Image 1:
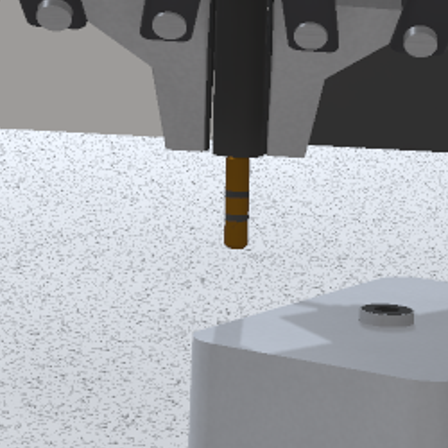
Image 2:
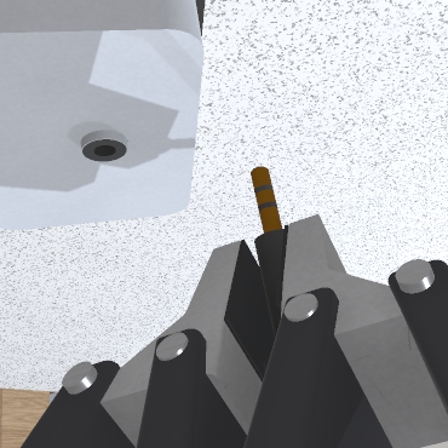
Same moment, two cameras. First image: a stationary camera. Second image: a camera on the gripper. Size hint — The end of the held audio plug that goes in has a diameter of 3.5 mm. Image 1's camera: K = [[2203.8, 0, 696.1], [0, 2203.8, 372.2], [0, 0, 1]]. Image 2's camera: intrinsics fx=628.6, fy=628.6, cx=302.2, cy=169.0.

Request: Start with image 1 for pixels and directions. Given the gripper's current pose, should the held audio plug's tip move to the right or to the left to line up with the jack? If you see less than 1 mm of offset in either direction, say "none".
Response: right
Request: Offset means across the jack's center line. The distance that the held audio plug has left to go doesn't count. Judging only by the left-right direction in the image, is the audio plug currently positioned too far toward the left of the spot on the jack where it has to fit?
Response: Yes
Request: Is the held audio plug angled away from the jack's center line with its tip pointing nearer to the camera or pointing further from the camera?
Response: nearer
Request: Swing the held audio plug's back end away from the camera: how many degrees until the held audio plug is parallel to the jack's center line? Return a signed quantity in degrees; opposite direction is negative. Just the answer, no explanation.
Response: -2
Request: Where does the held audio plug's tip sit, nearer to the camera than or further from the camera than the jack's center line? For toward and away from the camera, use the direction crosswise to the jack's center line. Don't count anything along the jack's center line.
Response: further
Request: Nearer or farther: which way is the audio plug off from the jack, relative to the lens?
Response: Farther
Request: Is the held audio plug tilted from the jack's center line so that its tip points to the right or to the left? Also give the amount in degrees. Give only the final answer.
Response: 1° right
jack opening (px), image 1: (387, 309)
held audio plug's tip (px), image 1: (235, 247)
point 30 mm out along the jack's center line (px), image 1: (399, 103)
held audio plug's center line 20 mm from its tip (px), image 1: (239, 114)
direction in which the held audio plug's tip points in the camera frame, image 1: [-0.06, 0.98, 0.20]
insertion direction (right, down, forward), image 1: [-0.09, 0.97, 0.22]
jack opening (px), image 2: (104, 150)
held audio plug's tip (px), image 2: (259, 169)
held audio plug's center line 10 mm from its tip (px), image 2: (270, 217)
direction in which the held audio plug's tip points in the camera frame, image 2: [-0.23, -0.87, 0.43]
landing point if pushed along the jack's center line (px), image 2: (254, 147)
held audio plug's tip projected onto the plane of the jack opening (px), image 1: (234, 279)
